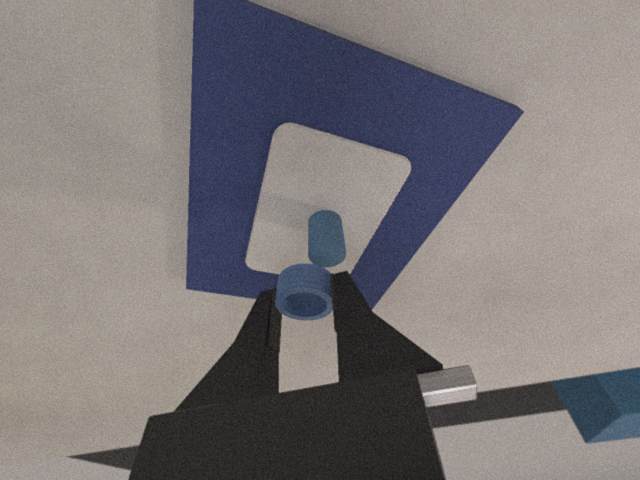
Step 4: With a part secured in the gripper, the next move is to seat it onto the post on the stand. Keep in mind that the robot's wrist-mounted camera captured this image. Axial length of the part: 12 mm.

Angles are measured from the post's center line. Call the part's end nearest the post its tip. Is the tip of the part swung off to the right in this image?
Yes.
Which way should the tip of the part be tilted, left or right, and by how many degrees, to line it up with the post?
Left, 3.4 degrees
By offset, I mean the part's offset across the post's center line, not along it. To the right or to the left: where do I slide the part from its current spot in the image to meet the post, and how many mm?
To the right, 9 mm
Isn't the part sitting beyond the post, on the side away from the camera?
Yes
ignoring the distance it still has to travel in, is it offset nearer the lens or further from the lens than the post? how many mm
further from the lens, 8 mm
